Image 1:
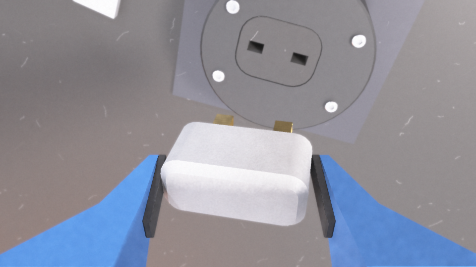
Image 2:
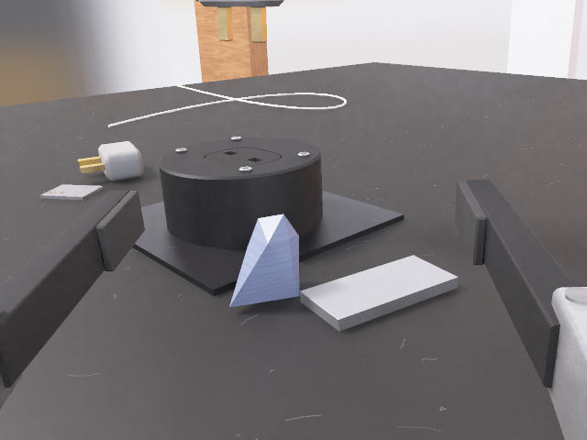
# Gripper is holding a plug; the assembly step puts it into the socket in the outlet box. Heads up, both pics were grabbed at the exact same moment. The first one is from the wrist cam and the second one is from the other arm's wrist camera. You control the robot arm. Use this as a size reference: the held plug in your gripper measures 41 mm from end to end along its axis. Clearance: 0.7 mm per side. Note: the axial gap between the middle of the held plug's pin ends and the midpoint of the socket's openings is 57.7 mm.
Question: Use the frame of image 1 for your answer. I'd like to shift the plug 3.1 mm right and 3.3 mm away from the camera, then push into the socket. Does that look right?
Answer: No. That move goes the wrong way. Twist the plug 12° clockwise, as seen from its rear end. Shift the plug 3.1 mm right and 3.3 mm toward the camera. Then push it straight in.
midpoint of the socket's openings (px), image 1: (277, 53)
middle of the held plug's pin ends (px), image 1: (254, 121)
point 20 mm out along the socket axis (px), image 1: (273, 71)
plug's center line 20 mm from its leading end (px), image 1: (244, 154)
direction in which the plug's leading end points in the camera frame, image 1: [0.20, -0.57, 0.80]
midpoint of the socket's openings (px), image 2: (242, 156)
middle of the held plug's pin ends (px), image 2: (242, 41)
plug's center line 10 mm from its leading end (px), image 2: (241, 20)
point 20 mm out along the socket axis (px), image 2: (239, 118)
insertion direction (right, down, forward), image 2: [0.05, 0.94, 0.34]
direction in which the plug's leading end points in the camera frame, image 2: [0.01, 0.93, 0.35]
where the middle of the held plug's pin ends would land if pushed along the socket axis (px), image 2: (251, 156)
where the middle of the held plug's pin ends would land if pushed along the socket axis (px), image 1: (269, 57)
